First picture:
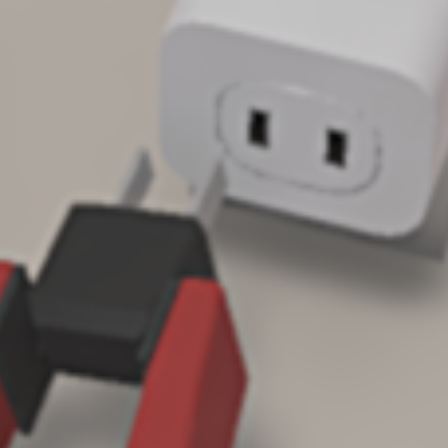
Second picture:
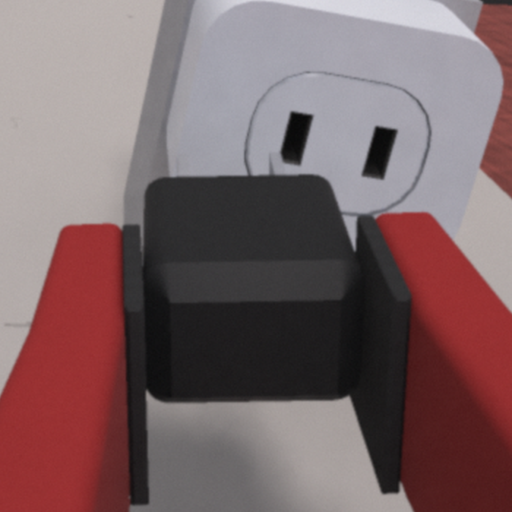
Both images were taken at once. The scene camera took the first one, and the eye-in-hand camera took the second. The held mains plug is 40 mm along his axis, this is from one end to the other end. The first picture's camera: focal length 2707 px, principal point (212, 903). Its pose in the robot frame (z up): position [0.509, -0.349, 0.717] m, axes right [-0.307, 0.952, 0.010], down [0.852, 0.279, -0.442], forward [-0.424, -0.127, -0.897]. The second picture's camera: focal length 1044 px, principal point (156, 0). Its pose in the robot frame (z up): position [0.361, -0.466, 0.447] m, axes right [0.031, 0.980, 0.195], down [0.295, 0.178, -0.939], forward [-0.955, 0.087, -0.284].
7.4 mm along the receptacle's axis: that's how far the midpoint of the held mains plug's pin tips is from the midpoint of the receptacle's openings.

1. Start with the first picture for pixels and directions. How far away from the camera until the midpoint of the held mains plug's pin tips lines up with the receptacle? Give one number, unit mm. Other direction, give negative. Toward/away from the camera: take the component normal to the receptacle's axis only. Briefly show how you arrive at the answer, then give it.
The first picture: tip at (184, 163), receptacle at (297, 138)
The second picture: tip at (228, 172), receptacle at (337, 145)
Let g be the gap along the axis, d the offset away from the first picture's camera, and s the offset to the right in the first picture
s ≈ -14.9 mm
In the first picture it looks 10.3 mm out along the axis: 0.76 g + 0.65 d + 0.01 s = 10.3
In the second picture it looks -15.3 mm across the axis (right is positive): -0.77 d + 0.63 s = -15.3
Solving: g = 7.2 mm, d = 7.7 mm
=> -7.7
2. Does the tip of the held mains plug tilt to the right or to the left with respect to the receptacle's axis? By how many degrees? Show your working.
Tip at (184, 163)
30 mm back along its center line: (117, 306)
If it were straight, that would be at (123, 307)
The difference has a component of 5.5 px to the left
At about 6.57 px/mm, that's 5.5 / 6.57 = 0.8 mm
Its back end leans asin(0.8 / 30) = 2° that way, so its tip points to the right
=> right, 2°
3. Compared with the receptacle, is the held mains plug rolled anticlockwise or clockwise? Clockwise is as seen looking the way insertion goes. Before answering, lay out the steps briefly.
Across its tip, its midline runs from (143, 158) to (225, 168)
Matched to the receptacle, that would run from (141, 151) to (226, 175)
So it's rolled about 12° anticlockwise
=> anticlockwise
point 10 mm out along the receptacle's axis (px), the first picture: (278, 185)
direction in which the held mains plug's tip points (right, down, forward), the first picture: [0.33, -0.84, 0.42]
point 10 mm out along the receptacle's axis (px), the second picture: (352, 177)
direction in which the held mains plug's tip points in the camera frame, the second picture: [0.00, -0.29, 0.96]
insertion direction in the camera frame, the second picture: [-0.03, -0.30, 0.95]
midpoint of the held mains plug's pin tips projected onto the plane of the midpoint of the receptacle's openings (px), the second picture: (223, 149)
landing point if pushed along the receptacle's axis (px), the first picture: (198, 129)
